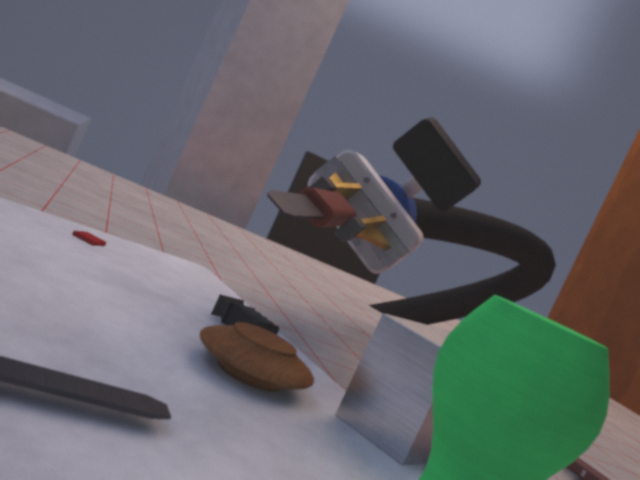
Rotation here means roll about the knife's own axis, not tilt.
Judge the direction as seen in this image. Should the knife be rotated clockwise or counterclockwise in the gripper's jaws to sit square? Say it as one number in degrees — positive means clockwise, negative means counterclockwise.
5

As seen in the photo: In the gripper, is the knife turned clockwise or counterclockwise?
Counterclockwise

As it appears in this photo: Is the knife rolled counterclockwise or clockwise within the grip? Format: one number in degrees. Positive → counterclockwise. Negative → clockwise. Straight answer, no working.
5
